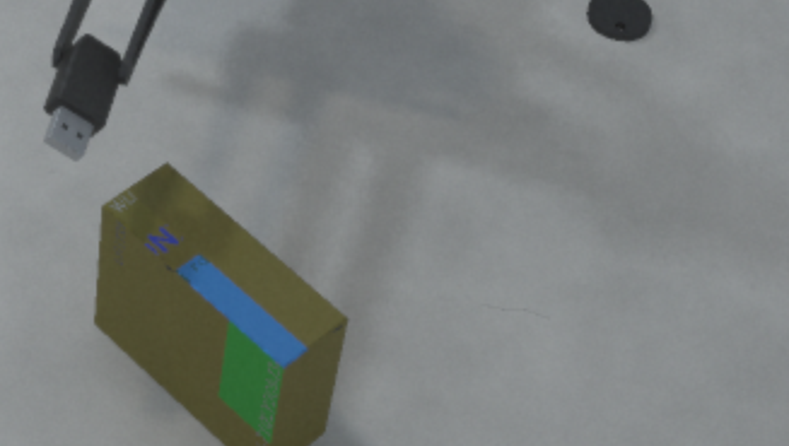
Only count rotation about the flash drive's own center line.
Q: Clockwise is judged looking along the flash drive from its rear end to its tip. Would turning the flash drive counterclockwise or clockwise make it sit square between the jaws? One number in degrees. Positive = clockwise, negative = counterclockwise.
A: +31.2
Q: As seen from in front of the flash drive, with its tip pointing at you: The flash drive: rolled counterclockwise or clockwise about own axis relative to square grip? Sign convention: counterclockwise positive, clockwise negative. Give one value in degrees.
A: -31.2
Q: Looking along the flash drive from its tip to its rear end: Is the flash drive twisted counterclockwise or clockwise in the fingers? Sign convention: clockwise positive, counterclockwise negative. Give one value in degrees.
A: +31.2
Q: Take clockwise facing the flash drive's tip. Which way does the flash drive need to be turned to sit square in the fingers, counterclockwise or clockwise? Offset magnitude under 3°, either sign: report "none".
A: counterclockwise
